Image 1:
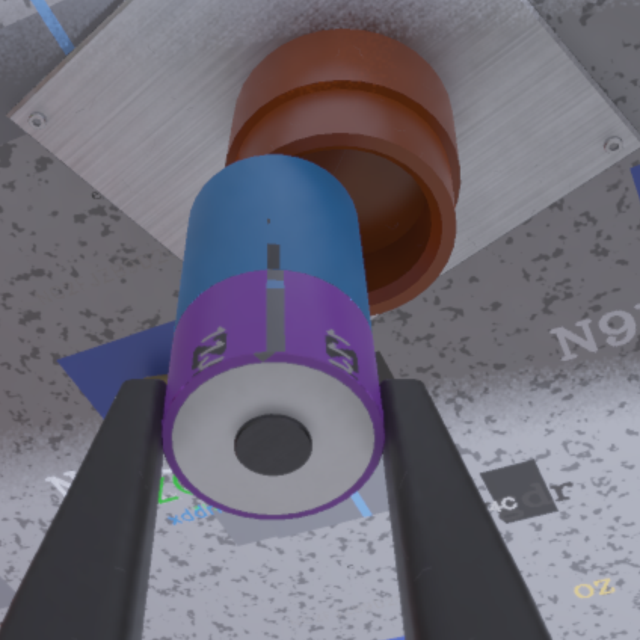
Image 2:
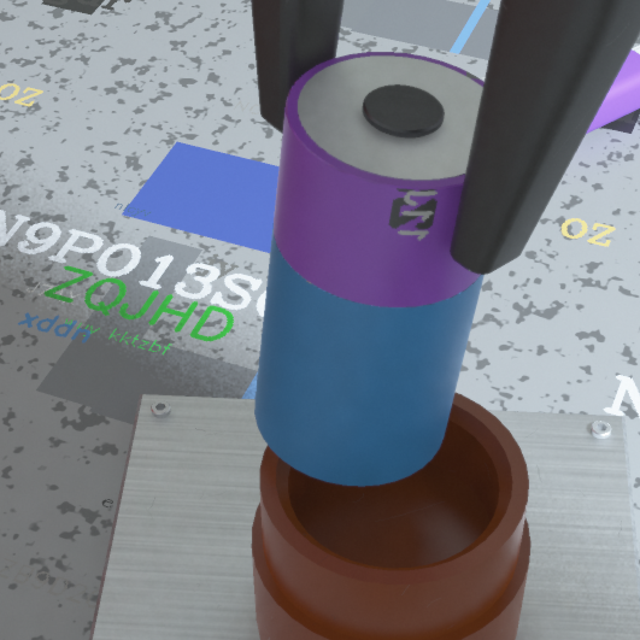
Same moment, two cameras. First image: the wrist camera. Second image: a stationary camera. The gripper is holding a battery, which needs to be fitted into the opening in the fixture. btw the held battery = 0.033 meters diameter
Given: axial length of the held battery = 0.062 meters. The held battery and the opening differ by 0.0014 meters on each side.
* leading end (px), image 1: [273, 230]
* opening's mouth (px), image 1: [340, 232]
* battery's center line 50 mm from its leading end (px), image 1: [273, 394]
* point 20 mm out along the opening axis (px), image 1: [339, 297]
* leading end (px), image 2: [349, 415]
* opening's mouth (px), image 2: [393, 475]
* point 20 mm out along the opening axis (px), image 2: [398, 393]
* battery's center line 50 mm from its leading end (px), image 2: [391, 178]
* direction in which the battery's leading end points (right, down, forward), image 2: [-0.09, 0.67, 0.74]
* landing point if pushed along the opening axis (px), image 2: [349, 427]
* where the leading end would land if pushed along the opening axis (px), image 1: [274, 221]
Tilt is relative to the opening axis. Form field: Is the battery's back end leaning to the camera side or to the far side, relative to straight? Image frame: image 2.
The back end leans 2° to the far side.
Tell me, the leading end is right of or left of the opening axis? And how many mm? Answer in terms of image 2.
left, 8 mm
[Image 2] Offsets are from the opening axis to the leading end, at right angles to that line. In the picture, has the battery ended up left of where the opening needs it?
Yes
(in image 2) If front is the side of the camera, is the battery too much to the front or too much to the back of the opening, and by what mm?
Too much to the back, 11 mm.
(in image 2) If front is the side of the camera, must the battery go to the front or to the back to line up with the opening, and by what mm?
To the front, 11 mm.
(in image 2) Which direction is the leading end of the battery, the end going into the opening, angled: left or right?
left
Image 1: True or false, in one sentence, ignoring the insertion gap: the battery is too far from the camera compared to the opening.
False, it is not too far from the camera.
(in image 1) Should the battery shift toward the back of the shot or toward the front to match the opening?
Toward the back
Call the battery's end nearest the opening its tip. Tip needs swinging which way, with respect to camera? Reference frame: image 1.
Toward the camera.
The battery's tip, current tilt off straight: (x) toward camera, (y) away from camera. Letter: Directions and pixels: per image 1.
y
